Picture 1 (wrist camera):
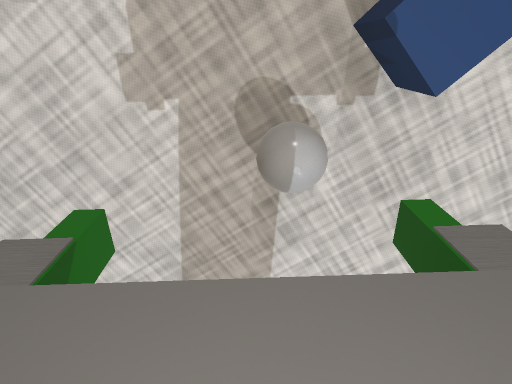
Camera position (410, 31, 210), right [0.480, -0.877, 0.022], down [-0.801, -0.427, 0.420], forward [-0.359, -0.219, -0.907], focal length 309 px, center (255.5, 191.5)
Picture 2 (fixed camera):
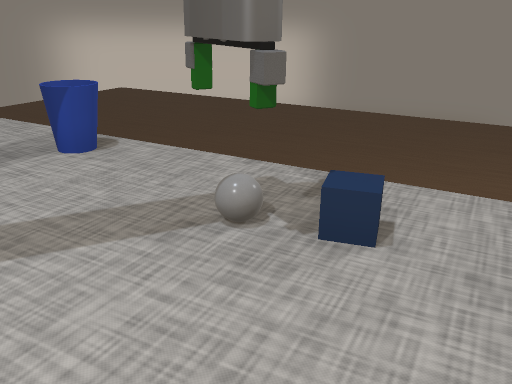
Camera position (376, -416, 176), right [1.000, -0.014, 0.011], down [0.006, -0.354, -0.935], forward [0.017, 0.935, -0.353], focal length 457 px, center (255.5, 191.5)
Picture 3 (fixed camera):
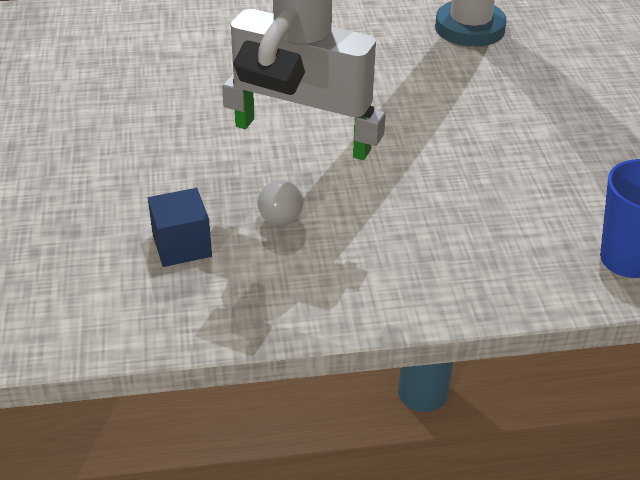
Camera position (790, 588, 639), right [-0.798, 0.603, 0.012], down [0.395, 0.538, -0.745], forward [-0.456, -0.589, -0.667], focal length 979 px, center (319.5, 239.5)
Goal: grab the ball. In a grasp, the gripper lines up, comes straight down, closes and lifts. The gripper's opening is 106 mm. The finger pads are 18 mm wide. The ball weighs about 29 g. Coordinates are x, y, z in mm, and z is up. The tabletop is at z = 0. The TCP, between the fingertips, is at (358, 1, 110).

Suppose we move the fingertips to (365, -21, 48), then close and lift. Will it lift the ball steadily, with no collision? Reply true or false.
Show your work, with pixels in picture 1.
Open fingertips: (198, 176) and (386, 170)
Their height above the table: 48 mm
Way in: clear.
Between the pads: nothing. They close 3 mm short of it.
Answer: false

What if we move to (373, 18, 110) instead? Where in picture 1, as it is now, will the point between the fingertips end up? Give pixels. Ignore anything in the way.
(231, 171)

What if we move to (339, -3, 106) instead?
(240, 258)

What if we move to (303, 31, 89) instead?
(144, 264)

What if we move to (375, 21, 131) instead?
(222, 187)

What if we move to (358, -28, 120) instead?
(324, 271)

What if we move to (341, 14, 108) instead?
(205, 242)

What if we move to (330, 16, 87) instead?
(196, 231)

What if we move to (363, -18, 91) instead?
(297, 210)
